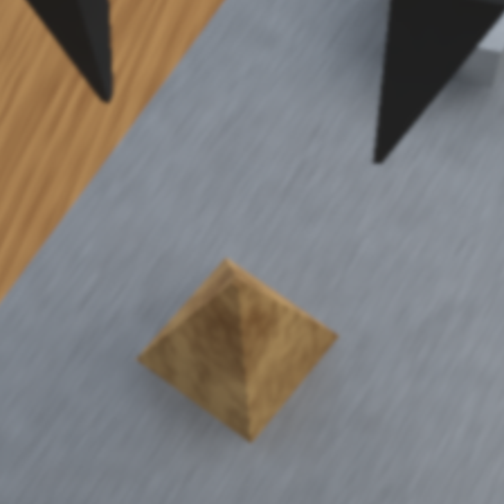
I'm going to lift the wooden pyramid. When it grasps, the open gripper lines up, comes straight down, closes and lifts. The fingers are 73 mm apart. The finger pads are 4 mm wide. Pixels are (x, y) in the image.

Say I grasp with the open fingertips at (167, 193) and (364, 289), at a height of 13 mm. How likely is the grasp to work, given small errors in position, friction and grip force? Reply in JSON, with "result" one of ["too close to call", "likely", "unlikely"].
{"result": "unlikely"}
